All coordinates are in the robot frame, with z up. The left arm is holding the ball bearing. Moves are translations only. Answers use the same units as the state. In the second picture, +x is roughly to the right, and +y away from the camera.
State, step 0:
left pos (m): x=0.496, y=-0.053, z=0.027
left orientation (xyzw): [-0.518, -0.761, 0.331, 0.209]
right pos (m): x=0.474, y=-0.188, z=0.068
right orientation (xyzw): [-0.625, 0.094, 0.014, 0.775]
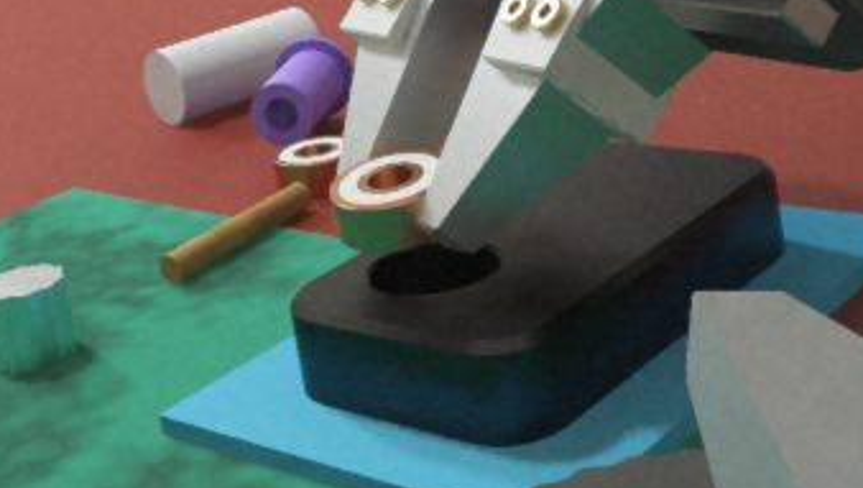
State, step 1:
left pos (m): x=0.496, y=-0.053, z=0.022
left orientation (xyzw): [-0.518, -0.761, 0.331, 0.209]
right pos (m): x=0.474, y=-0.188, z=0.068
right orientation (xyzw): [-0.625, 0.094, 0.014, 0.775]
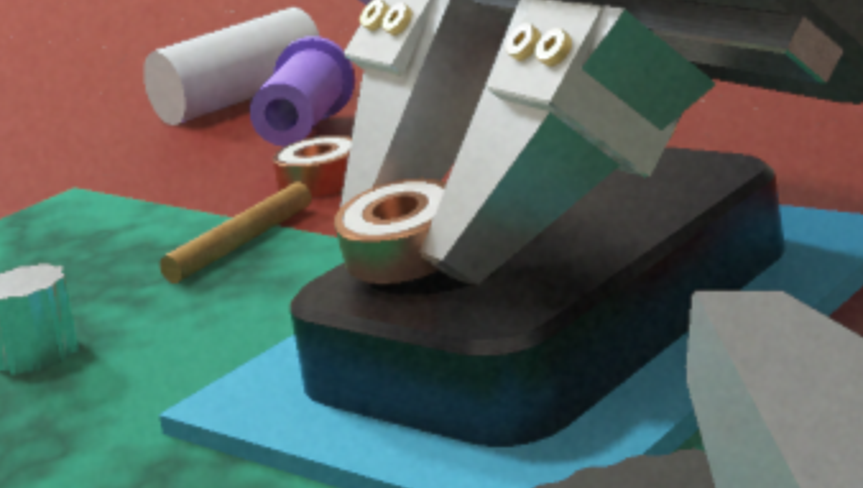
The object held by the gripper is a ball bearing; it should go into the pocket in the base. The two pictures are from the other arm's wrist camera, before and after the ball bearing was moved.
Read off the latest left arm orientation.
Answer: [-0.518, -0.761, 0.331, 0.209]

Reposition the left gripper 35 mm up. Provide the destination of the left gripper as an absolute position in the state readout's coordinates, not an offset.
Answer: x=0.496, y=-0.053, z=0.057

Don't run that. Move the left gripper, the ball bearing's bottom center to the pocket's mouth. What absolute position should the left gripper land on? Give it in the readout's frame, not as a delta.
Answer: x=0.500, y=-0.054, z=0.019

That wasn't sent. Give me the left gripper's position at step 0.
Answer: x=0.496, y=-0.053, z=0.027
